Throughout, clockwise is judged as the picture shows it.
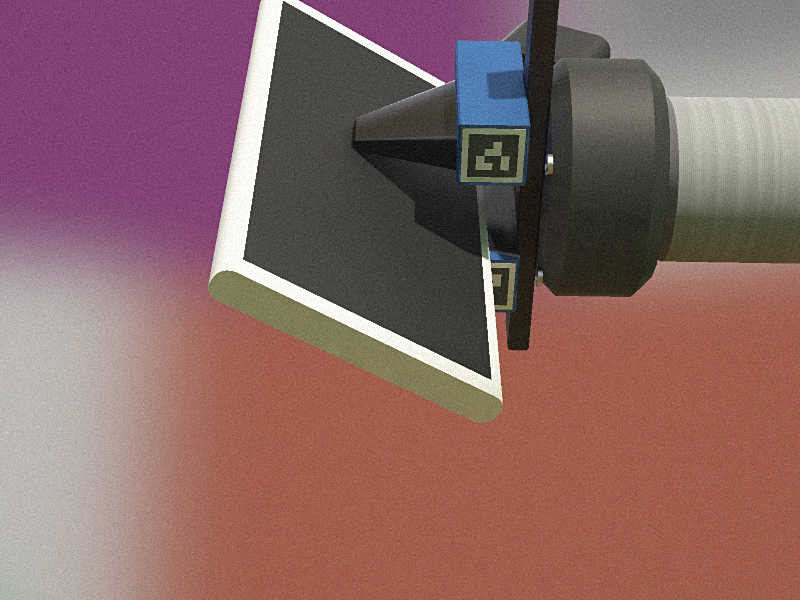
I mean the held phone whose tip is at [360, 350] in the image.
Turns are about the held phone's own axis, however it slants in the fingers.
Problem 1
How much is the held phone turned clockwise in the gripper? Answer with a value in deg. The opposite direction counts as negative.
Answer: +32
